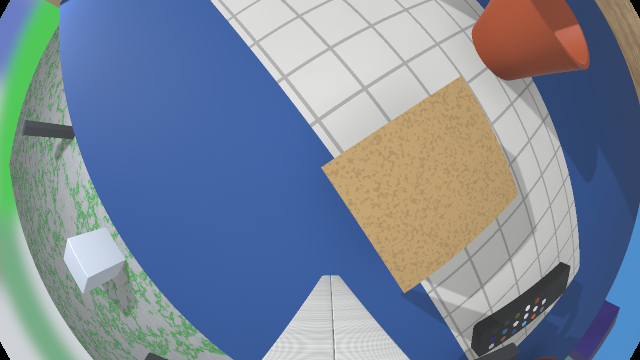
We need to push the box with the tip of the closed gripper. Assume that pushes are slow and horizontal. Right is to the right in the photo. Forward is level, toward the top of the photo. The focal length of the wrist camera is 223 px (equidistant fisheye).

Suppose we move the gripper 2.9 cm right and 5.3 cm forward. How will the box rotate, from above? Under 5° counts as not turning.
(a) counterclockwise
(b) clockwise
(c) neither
b

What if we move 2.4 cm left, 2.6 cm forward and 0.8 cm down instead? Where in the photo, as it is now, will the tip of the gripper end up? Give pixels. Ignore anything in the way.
(288, 228)
